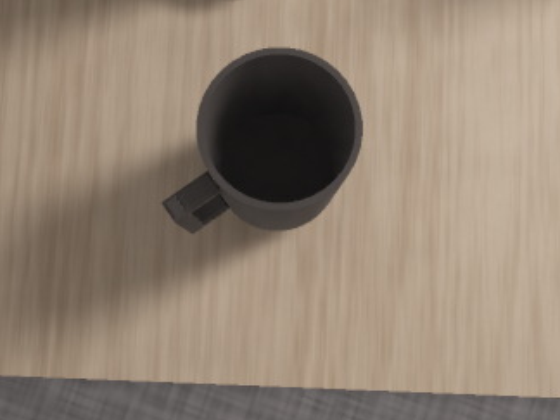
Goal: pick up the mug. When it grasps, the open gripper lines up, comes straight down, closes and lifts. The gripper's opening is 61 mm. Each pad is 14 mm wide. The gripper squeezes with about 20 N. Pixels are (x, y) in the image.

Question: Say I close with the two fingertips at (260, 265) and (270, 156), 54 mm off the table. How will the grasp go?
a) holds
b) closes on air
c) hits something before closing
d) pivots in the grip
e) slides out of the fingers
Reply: a
